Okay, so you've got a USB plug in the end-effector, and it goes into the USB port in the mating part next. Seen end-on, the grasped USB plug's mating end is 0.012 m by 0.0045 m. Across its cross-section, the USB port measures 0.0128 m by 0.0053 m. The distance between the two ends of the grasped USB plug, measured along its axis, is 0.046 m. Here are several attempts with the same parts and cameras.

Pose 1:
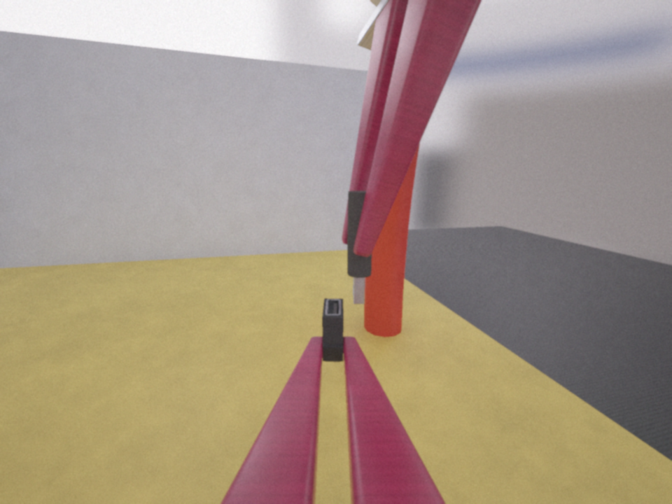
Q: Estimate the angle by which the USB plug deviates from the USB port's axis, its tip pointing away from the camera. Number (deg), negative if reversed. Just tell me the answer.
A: -6
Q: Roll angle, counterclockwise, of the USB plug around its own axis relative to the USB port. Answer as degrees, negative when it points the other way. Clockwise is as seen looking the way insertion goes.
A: -1
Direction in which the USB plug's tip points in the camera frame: [0.00, 0.97, 0.23]

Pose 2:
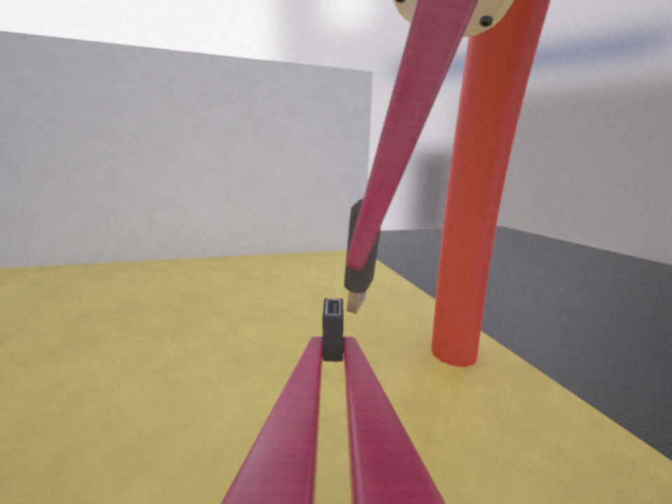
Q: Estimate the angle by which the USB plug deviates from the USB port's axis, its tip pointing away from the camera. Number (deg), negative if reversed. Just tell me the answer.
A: 11
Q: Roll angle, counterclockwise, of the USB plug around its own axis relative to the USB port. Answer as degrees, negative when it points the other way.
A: -22
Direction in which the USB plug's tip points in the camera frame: [-0.05, 0.86, 0.51]

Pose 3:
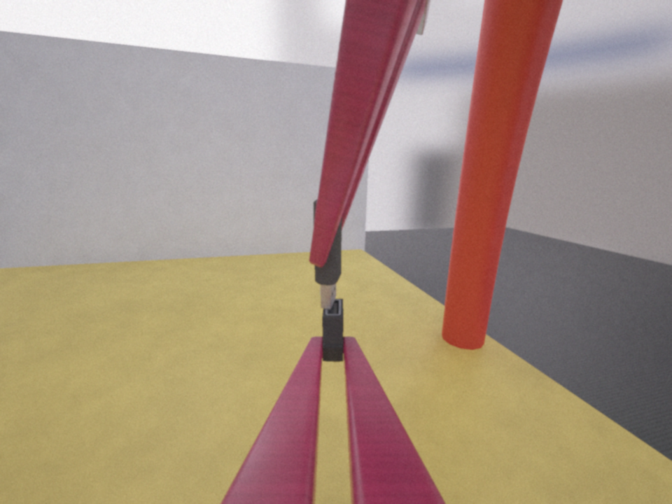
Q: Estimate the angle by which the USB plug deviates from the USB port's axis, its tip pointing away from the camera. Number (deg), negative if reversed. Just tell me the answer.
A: 1
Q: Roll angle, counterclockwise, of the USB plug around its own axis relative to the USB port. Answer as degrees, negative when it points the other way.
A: -11
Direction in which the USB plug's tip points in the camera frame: [0.00, 0.94, 0.35]

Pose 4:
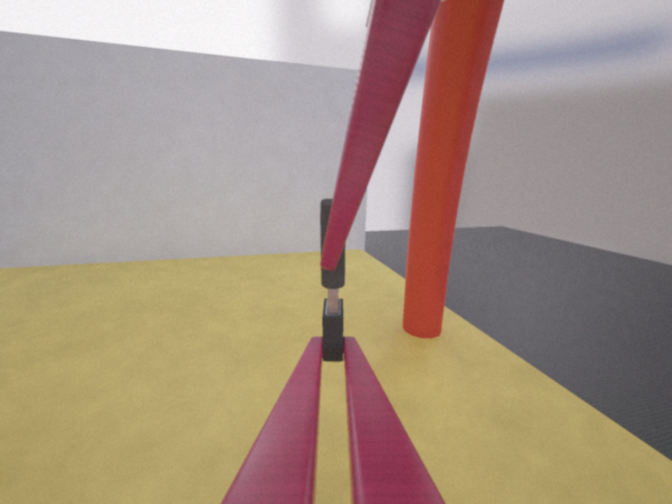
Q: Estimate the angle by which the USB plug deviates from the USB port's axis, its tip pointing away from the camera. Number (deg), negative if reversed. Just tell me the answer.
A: 0
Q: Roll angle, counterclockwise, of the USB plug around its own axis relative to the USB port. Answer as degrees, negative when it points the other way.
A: 0
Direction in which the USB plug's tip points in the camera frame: [0.00, 0.94, 0.33]

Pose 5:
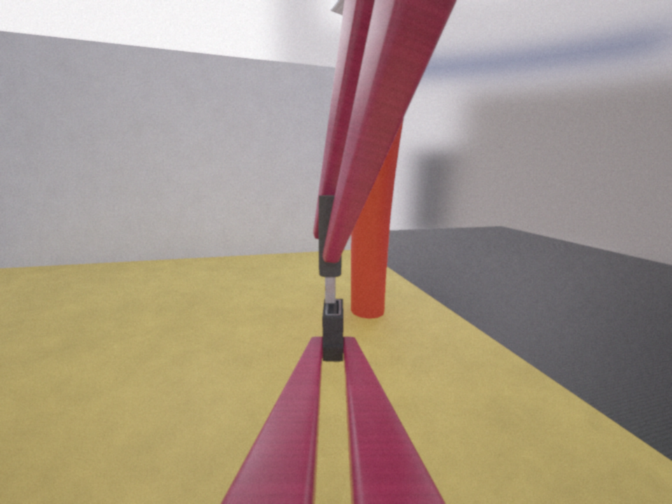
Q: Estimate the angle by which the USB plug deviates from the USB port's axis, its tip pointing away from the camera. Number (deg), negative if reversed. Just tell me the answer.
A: -8
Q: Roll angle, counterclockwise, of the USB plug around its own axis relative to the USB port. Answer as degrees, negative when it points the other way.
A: 3
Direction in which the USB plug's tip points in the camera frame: [0.00, 0.98, 0.20]

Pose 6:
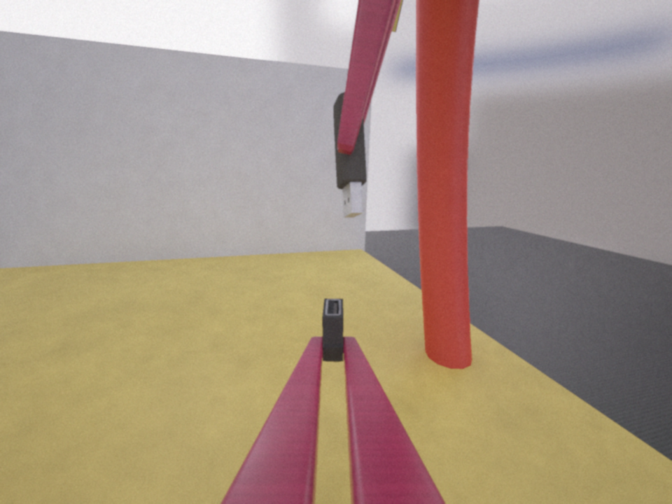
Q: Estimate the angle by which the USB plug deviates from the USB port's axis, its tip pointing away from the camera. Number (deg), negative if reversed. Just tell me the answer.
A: -21
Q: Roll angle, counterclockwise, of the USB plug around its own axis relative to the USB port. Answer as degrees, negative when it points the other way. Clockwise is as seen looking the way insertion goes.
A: 15
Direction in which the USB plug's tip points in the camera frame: [0.05, 1.00, -0.02]

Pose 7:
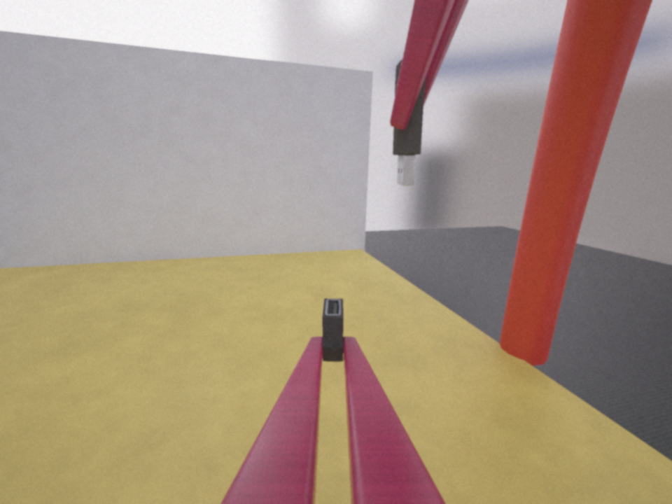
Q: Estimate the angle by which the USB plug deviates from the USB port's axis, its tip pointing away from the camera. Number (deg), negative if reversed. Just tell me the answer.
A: -2
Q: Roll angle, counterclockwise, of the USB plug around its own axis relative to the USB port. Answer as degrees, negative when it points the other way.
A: 2
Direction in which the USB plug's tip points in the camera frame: [0.02, 0.96, 0.29]

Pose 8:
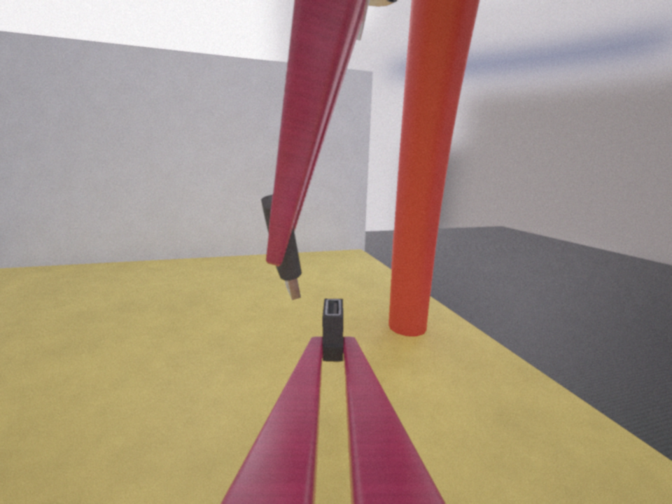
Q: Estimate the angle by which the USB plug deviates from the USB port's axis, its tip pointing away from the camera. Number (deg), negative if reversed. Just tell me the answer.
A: 12
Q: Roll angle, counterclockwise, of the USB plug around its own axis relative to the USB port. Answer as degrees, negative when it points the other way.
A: 21
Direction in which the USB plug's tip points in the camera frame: [0.10, 0.85, 0.52]
